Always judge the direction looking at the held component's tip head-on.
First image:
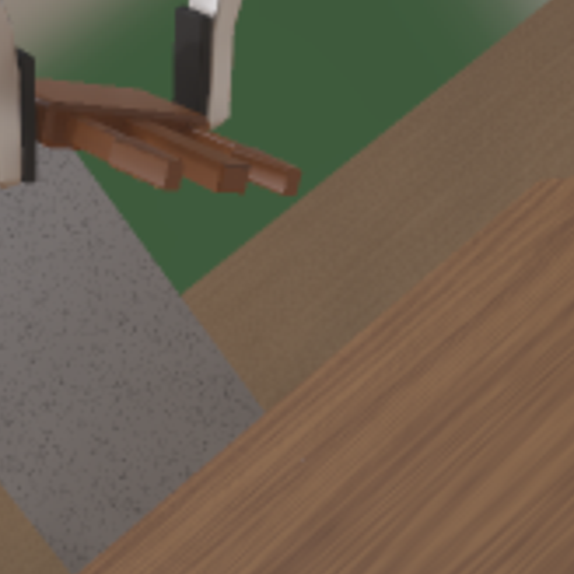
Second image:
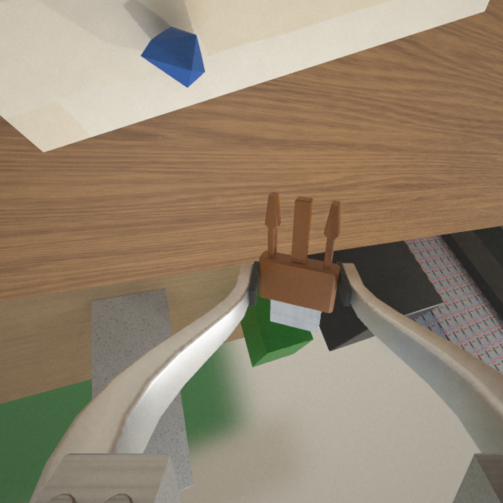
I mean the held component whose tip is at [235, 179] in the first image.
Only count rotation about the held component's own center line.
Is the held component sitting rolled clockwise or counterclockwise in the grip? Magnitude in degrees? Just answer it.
Clockwise, 17°
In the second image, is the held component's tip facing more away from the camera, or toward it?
Toward
